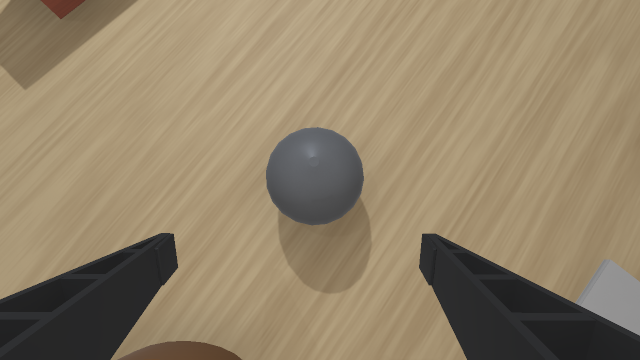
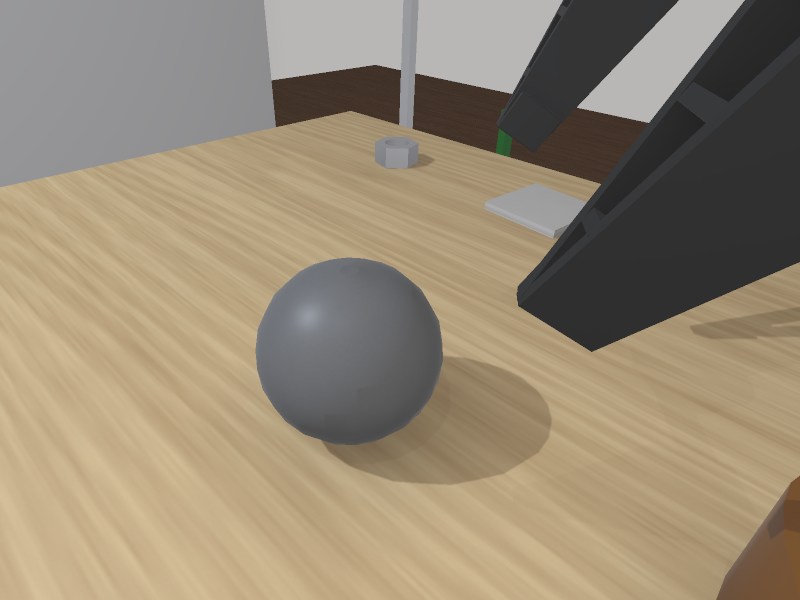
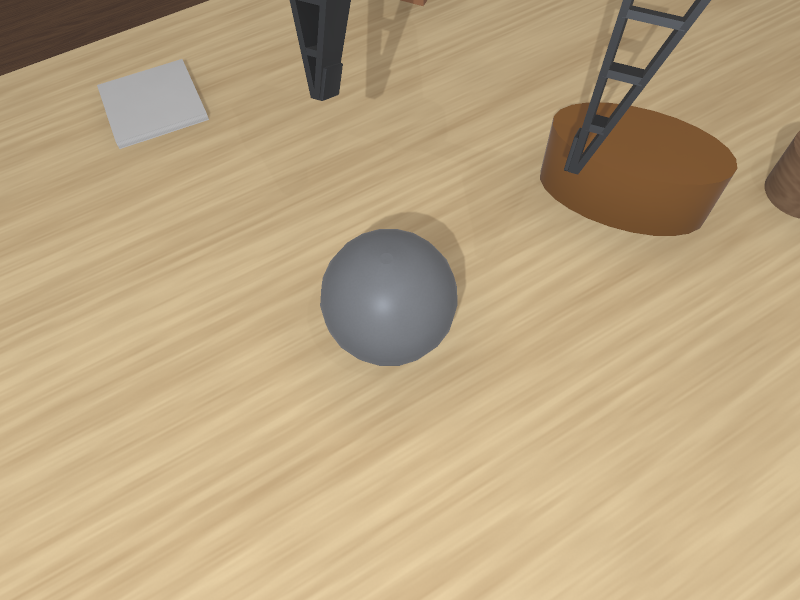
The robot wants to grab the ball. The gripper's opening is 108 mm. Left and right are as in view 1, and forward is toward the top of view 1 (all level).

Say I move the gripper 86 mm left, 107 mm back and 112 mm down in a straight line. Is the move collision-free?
No.
